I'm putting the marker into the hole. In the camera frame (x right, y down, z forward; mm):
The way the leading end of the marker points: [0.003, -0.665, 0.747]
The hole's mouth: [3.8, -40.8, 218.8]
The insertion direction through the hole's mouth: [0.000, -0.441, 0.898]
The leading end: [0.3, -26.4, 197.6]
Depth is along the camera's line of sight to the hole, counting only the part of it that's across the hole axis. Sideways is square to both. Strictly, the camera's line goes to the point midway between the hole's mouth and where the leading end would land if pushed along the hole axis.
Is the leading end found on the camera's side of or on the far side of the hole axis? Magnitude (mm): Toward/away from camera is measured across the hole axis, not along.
3.4 mm to the far side

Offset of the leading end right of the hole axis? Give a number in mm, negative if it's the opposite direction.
-3.6

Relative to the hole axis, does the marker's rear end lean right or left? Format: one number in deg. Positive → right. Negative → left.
-1

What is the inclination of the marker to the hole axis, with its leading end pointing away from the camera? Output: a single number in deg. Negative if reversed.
-16
